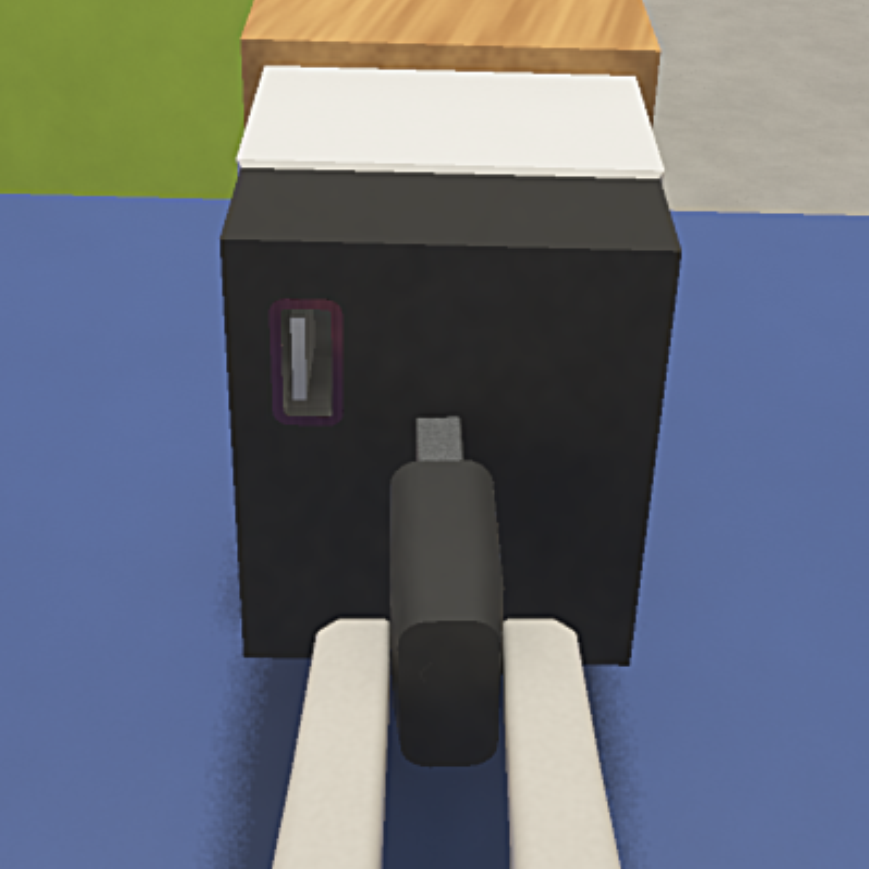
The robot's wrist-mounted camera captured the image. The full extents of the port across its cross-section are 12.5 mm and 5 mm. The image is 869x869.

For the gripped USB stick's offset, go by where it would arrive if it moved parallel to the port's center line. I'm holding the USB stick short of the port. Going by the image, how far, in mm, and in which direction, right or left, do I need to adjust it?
14 mm, left

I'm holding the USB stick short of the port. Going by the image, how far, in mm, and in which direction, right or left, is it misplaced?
14 mm, right

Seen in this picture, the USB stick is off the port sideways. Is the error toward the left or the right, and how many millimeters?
Toward the right, 14 mm

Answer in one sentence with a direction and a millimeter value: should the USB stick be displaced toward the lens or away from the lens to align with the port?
It should be displaced 8 mm toward the lens.

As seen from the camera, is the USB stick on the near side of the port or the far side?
far

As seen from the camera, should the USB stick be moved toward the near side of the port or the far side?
near

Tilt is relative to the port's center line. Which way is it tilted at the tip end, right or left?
left

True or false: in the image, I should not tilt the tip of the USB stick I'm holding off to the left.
True
